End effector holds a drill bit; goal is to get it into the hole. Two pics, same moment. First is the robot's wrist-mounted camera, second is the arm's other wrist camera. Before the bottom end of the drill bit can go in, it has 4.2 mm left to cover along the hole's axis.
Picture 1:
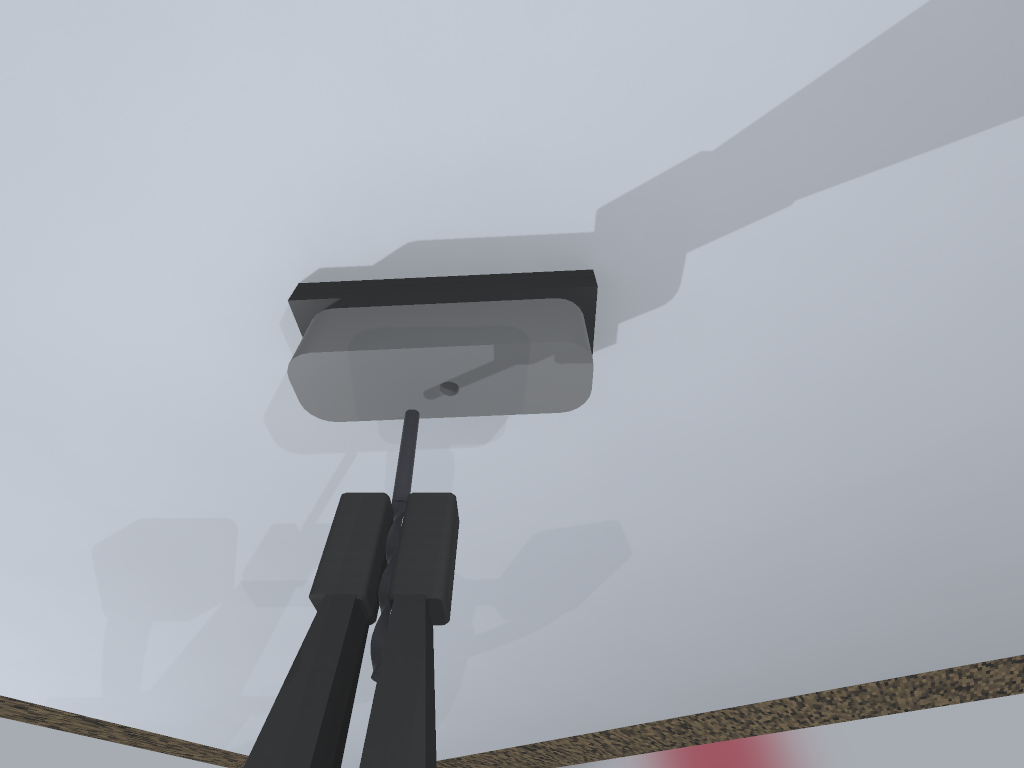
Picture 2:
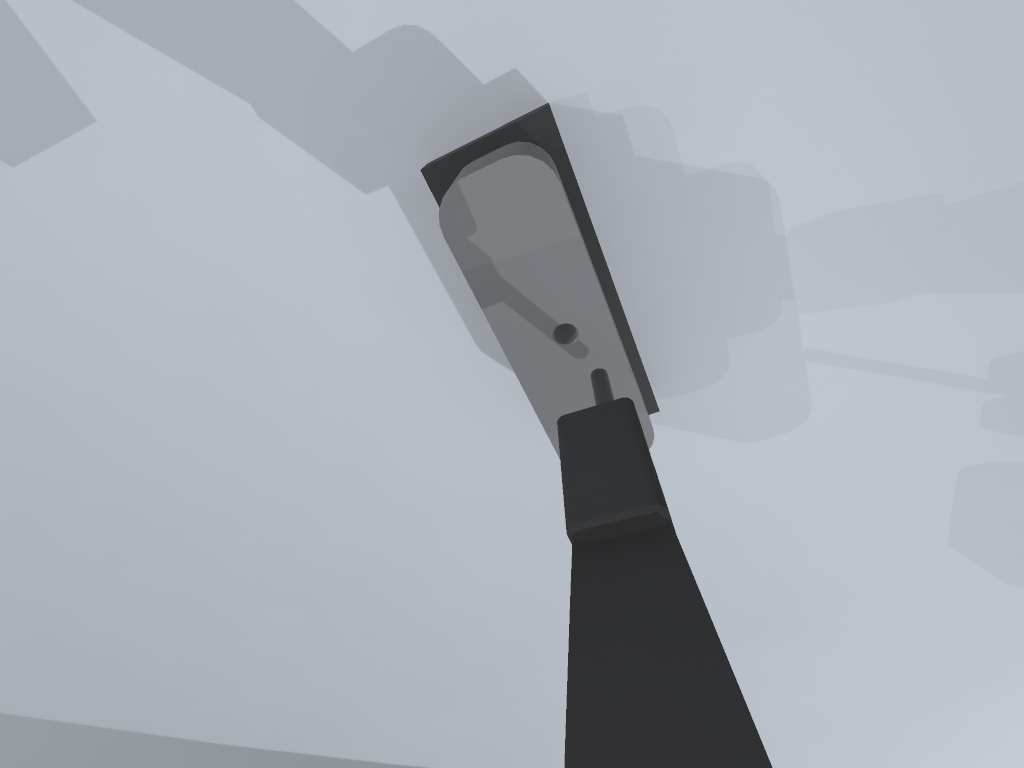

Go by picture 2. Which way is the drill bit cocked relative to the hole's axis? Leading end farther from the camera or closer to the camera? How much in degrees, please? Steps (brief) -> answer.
If it were straight, the drill bit would be seen about 33° from end-on
It's seen about 30° from end-on
Its rear end leans 33 - 30 = 3° closer to the camera, so its leading end points farther from the camera
=> farther, 3°

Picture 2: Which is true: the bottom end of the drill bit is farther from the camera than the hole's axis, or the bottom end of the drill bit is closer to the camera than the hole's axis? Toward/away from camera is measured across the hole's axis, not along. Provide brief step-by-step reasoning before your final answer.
Picture 2: leading end at [599, 375], hole at [565, 334]
Picture 1: leading end at [412, 413], hole at [449, 389]
Let g be the gap along the axis, d the offset away from picture 2's camera, and s the offset to the right in picture 2
s ≈ 5.0 mm
In picture 2 it looks 8.8 mm out along the axis: 0.46 g + 0.89 d - 0.05 s = 8.8
In picture 1 it looks 6.7 mm out along the axis: 0.68 g + 0.03 d + 0.73 s = 6.7
Solving: g = 4.1 mm, d = 8.0 mm
=> farther
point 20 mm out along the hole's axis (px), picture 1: [440, 454]
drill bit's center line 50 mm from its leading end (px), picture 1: [383, 632]
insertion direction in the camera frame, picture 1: [-0.01, -0.65, 0.76]
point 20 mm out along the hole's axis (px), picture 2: [573, 390]
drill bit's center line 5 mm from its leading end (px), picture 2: [601, 388]
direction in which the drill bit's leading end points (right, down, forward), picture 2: [0.04, -0.49, 0.87]
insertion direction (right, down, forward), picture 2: [0.02, -0.53, 0.85]
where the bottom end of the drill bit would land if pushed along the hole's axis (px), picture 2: [596, 364]
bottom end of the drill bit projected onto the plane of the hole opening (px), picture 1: [414, 401]

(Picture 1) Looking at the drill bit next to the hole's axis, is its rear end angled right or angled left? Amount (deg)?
right, 3°

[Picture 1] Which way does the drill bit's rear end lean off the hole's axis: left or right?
right
